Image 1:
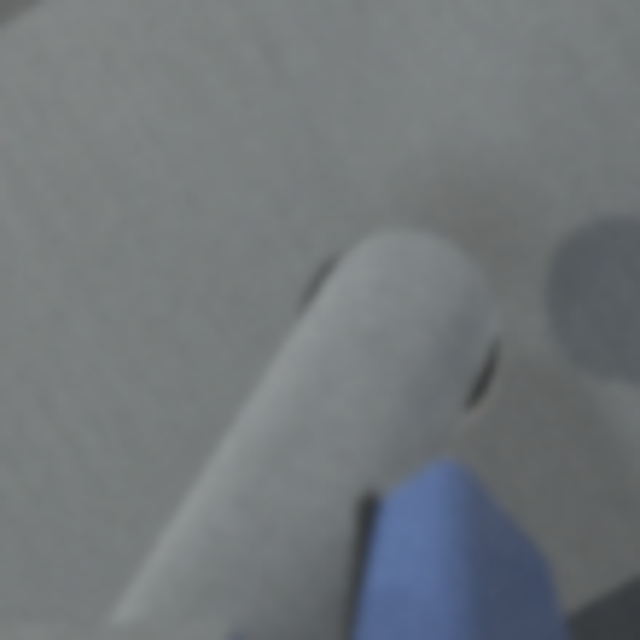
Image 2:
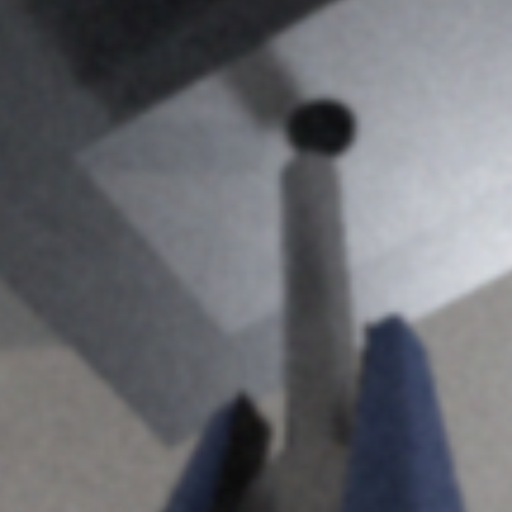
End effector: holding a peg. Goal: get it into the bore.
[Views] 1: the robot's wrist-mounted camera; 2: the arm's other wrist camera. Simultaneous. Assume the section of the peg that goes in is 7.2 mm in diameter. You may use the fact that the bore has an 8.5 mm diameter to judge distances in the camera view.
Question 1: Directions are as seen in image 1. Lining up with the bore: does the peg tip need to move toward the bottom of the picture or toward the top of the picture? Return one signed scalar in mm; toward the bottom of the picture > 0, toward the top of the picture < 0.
3
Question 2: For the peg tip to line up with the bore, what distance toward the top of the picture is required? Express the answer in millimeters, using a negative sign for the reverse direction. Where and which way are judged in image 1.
-3
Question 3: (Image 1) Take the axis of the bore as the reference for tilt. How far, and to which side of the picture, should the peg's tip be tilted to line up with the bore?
5° to the right
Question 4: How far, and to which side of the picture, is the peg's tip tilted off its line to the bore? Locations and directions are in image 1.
5° to the left
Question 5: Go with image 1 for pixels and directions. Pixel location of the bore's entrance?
(399, 341)
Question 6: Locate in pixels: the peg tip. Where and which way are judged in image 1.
(408, 316)
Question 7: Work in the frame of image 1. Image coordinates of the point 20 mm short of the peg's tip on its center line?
(319, 480)
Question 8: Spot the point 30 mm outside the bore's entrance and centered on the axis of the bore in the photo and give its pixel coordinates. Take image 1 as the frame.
(186, 583)
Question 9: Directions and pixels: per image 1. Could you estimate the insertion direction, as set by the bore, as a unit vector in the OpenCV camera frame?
[0.24, -0.22, 0.94]
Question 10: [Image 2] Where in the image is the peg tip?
(309, 178)
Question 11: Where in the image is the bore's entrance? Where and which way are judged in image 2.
(321, 130)
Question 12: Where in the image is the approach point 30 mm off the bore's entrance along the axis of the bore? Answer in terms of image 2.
(358, 283)
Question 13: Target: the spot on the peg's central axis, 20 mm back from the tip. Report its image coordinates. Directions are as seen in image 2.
(315, 281)
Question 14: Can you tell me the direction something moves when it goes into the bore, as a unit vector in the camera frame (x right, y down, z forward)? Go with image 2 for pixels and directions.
[-0.16, -0.55, 0.82]
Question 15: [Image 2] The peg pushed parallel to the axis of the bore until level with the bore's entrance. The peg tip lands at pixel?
(304, 151)
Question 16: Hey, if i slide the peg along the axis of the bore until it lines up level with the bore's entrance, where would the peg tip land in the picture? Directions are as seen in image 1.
(443, 277)
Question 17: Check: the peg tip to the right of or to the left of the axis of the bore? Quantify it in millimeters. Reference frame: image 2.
3 mm left
